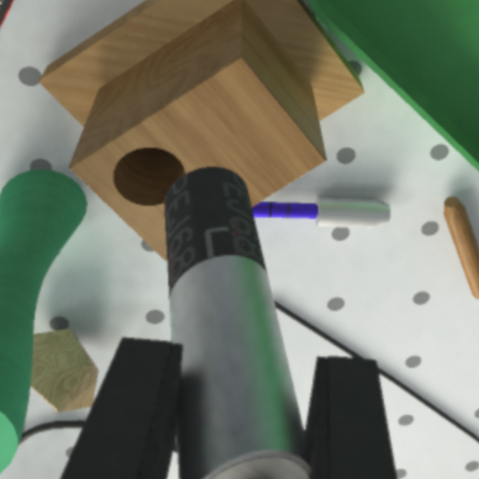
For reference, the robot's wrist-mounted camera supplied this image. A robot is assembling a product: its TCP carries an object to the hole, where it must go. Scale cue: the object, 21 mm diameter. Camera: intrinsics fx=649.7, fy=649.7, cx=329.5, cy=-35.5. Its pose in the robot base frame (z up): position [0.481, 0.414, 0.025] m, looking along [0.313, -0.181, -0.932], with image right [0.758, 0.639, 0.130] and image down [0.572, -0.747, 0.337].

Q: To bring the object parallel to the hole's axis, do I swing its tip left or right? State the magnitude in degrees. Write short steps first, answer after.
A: Tip at [206, 200]
50 mm back along its center line: [233, 382]
If it were straight, that would be at [193, 388]
The difference has a component of 38.5 px right
At about 5.56 px/mm, that's 38.5 / 5.56 = 6.9 mm
Its rear end leans asin(6.9 / 50) = 8° that way, so its tip points left
=> right, 8 deg
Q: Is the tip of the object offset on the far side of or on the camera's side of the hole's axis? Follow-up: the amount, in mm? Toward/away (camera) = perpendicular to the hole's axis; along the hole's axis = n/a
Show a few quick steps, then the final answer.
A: Tip at [206, 200], hole at [149, 177]
Gap along the axis ≈ 36.6 mm
Pushed straight in, it lands at [212, 119]
Its miss has a component of 62.9 px towards the camera
Scale that way ≈ 2.77 px/mm
Offset = 62.9 / 2.77 = 22.7 mm
=> camera's side, 22.7 mm
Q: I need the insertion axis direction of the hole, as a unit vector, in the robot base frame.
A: [0.00, 0.00, -1.00]
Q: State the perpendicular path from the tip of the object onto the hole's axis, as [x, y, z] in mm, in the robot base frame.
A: [-3.3, -27.8, 0.0]
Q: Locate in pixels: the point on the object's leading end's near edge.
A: [212, 165]
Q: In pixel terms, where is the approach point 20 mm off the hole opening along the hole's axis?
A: [140, 222]
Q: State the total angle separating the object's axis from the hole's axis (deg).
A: 8 deg
